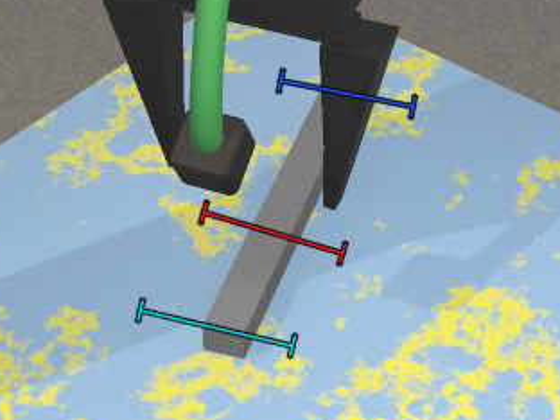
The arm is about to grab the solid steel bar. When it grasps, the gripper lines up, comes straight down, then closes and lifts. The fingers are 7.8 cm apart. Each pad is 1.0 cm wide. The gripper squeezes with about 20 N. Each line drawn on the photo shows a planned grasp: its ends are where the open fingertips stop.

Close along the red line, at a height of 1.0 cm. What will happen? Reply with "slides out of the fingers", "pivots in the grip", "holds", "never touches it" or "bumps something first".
holds
